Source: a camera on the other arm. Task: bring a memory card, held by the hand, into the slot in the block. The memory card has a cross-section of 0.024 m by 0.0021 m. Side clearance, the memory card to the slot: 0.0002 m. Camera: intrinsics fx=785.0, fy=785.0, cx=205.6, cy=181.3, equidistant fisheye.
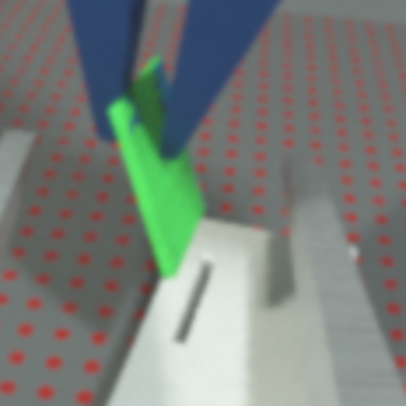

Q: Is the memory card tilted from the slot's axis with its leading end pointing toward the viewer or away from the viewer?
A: toward

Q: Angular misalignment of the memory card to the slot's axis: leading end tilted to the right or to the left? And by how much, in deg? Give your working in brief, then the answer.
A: Leading end at (186, 242)
30 mm back along its center line: (141, 92)
If it were straight, that would be at (191, 101)
The difference has a component of 52.2 px to the left
At about 6.05 px/mm, that's 52.2 / 6.05 = 8.6 mm
Its upper end leans asin(8.6 / 30) = 17° that way, so its leading end points to the right
Answer: 17 degrees right

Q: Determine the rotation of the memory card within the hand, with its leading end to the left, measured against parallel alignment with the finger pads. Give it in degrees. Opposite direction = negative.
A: -29

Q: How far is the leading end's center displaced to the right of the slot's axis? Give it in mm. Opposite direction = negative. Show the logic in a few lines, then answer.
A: Leading end at (186, 242), slot at (195, 298)
Gap along the axis ≈ 16.2 mm
Pushed straight in, it lands at (184, 304)
Its miss has a component of 10.4 px to the left
Scale that way ≈ 5.04 px/mm
Offset = 10.4 / 5.04 = 2.1 mm
Answer: -2.1

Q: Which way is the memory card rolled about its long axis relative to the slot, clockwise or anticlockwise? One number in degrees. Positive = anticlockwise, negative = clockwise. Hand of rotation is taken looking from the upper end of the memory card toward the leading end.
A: 3

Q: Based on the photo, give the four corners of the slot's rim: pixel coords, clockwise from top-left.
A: (204, 257), (216, 259), (185, 343), (172, 340)

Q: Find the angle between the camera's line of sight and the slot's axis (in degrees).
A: 45

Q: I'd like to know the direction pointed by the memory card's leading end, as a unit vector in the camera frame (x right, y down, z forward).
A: [0.25, 0.88, 0.42]

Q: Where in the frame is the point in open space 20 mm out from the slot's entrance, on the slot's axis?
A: (198, 220)

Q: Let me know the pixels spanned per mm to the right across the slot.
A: 5.0
